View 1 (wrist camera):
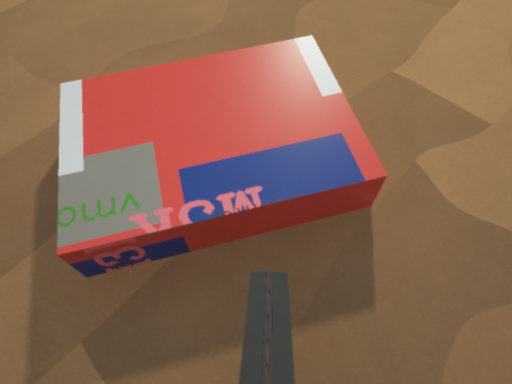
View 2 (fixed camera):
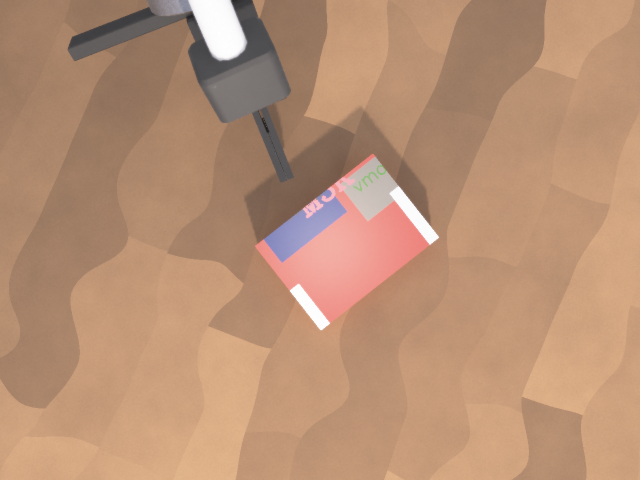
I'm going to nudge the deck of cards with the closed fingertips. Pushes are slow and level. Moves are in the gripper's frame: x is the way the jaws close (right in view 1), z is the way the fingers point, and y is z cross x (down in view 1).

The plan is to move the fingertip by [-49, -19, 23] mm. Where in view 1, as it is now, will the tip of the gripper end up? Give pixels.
[91, 188]

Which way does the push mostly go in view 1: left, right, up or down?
left

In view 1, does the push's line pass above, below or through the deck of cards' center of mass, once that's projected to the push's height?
Below it

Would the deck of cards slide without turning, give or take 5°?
No
